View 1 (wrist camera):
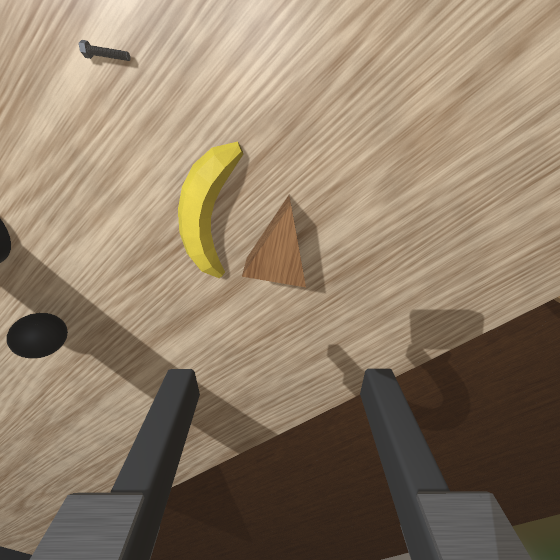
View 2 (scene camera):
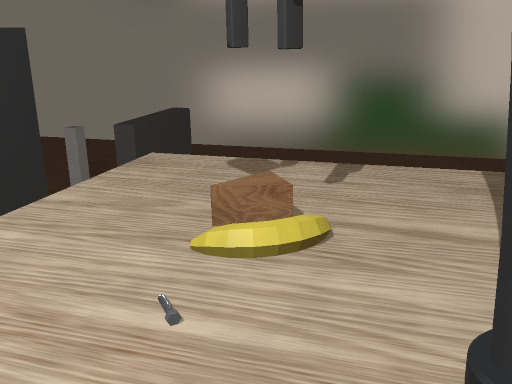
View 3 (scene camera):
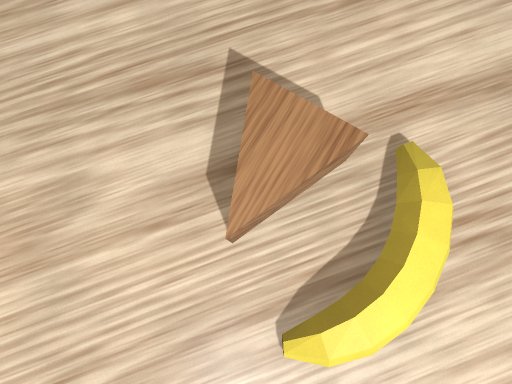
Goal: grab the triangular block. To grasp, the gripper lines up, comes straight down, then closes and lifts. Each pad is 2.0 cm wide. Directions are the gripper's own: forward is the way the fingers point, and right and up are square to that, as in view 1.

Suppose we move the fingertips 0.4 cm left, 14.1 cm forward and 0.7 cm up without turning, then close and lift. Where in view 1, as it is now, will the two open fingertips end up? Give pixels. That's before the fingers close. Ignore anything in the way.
[232, 256] and [318, 255]

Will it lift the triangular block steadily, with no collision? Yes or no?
Yes

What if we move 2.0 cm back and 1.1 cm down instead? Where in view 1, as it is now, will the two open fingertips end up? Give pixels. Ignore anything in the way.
[189, 433] and [370, 432]

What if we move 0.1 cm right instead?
[200, 381] and [364, 381]
